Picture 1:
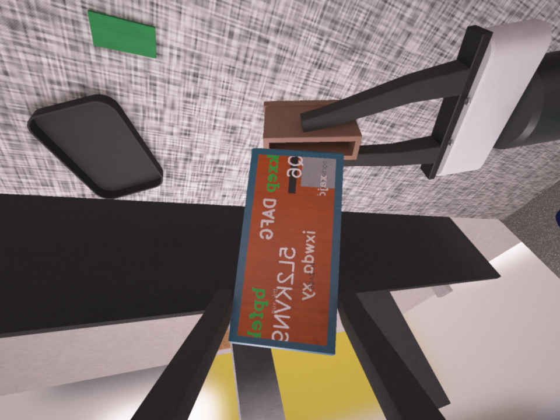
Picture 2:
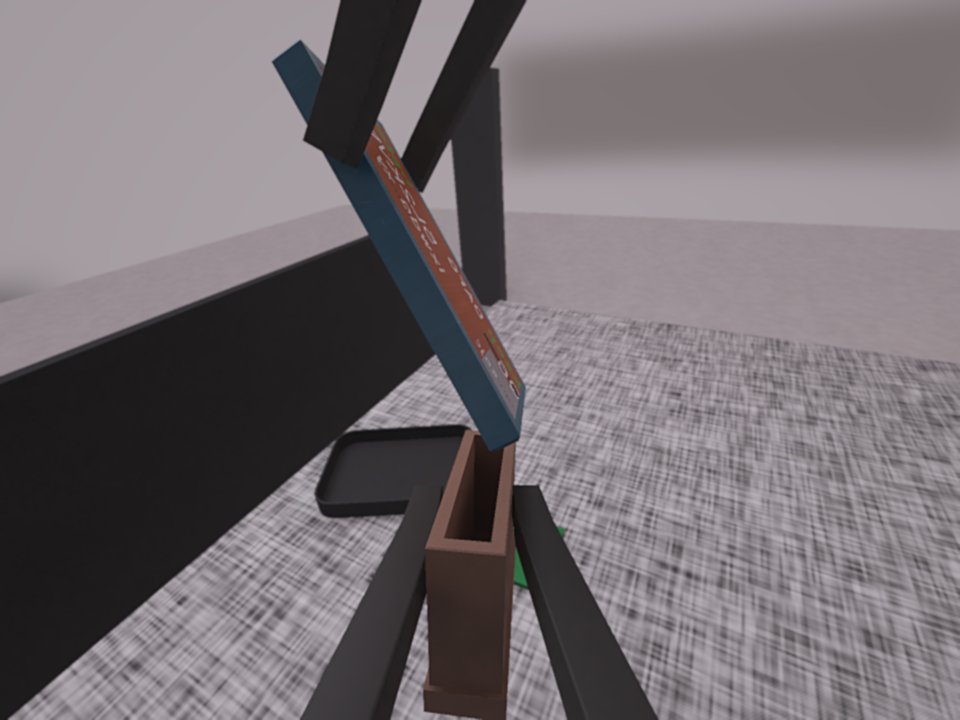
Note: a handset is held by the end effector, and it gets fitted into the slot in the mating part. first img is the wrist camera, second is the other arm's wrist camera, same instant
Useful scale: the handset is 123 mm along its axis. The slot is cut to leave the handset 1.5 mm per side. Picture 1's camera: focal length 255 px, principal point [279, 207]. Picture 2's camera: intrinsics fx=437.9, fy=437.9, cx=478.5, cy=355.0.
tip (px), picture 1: [297, 152]
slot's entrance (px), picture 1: [311, 149]
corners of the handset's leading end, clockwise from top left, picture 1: [254, 147], [341, 153], [339, 157], [256, 152]
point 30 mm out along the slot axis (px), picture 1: [315, 174]
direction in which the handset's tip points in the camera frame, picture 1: [0.09, -0.97, 0.21]
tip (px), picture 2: [513, 416]
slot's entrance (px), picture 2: [481, 477]
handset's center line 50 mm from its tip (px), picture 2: [443, 290]
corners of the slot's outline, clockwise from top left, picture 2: [474, 434], [505, 436], [491, 542], [443, 538]
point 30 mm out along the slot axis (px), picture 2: [481, 394]
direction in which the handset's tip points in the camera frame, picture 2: [0.48, 0.87, 0.07]
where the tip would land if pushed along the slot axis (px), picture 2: [511, 461]
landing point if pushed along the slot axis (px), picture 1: [296, 138]
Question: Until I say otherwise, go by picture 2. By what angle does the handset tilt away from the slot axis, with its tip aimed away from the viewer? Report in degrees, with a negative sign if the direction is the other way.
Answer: -9
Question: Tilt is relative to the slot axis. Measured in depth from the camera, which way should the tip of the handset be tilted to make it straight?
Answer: Away from the camera
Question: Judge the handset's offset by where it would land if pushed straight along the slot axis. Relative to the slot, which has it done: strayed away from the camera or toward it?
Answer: away
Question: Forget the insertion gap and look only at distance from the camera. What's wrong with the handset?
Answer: Too far from the camera.
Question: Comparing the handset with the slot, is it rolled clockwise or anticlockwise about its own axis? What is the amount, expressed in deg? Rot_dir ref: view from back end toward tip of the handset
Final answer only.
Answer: anticlockwise, 1°
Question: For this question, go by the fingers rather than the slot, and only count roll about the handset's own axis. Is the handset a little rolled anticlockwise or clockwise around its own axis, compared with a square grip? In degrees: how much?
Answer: anticlockwise, 3°
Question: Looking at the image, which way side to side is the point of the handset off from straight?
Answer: Right
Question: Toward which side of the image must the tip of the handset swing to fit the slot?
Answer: Left
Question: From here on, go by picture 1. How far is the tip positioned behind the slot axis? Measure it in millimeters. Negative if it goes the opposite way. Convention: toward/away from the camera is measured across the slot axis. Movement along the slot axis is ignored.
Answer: -11
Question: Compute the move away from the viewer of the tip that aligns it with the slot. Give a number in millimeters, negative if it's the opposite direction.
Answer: 11
